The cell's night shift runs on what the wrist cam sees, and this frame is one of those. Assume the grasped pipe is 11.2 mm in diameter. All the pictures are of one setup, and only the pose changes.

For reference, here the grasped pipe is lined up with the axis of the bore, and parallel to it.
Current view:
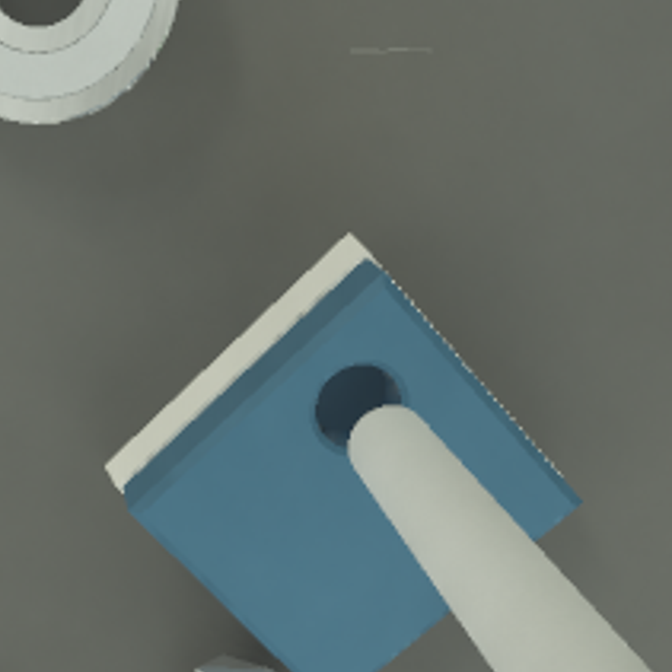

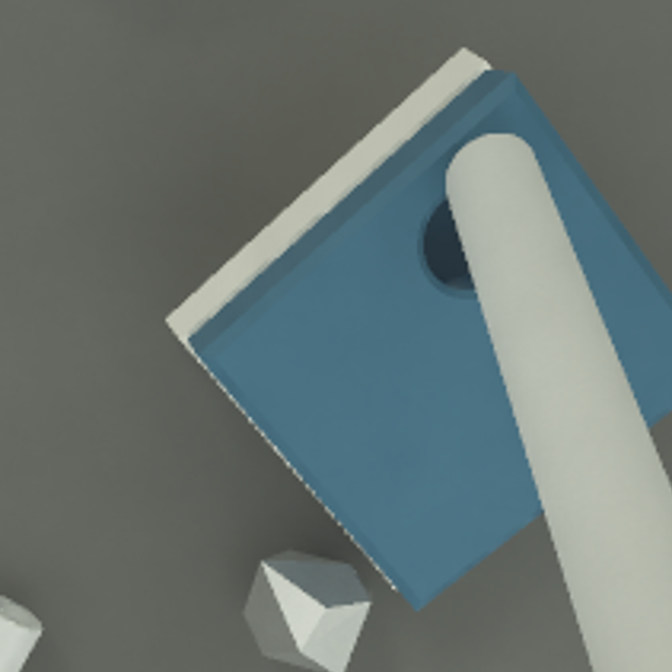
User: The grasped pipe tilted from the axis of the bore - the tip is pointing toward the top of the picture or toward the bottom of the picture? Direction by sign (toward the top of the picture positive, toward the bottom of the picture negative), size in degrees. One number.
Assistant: 21.1
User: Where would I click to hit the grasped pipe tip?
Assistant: x=490, y=176
